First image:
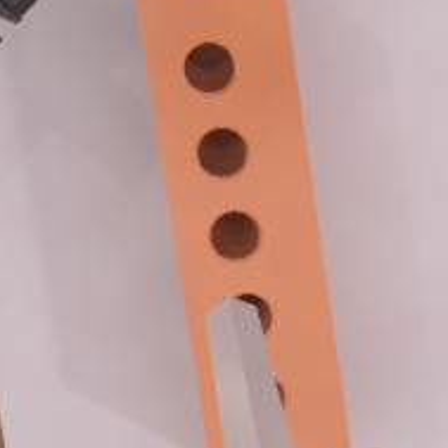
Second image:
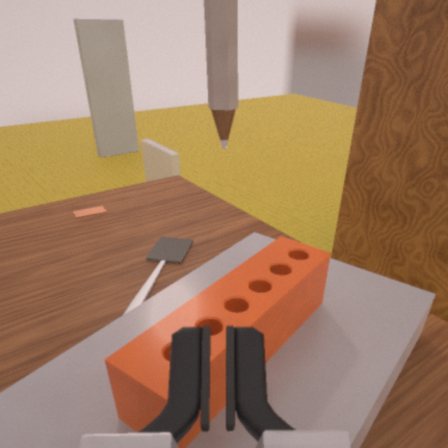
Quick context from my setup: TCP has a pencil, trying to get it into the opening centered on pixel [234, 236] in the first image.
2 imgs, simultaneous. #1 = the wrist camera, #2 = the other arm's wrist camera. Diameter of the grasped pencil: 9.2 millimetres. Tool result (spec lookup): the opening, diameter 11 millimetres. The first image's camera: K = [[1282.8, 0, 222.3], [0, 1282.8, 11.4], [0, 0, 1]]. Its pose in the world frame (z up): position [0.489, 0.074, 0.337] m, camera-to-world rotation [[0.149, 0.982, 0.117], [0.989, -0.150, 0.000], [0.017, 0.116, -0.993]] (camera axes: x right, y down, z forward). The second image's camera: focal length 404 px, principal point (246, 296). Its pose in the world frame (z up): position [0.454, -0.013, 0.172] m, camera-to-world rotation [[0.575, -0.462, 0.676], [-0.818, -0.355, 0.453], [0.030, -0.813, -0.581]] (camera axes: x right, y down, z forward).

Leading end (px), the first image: (227, 297)
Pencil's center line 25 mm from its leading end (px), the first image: (239, 358)
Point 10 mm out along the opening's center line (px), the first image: (236, 250)
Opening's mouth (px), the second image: (236, 304)
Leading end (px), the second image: (224, 149)
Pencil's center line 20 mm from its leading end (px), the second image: (222, 78)
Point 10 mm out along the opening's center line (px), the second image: (237, 285)
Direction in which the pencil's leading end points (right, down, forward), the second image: [0.00, 0.84, 0.55]
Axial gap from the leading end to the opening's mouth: 69.0 mm
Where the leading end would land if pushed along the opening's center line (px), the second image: (224, 317)
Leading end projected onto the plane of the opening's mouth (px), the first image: (220, 190)
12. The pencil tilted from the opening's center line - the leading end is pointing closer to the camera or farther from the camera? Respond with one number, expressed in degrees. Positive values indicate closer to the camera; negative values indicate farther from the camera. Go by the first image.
+1
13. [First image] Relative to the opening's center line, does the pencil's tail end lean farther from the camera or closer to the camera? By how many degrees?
1° farther
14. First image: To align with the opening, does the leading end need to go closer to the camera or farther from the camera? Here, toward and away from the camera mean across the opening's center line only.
Farther
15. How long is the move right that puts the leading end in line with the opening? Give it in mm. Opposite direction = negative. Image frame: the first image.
+2.3
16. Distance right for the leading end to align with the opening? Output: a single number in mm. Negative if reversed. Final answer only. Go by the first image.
+2.3
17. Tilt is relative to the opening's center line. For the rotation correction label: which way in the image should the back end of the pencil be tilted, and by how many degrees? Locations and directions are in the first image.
Left, 3°
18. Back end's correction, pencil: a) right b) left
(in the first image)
b
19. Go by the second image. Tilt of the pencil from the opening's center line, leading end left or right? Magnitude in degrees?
1° right
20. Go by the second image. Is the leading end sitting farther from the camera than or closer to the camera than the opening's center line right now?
Closer
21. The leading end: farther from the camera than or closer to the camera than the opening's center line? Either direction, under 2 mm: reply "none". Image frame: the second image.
Closer
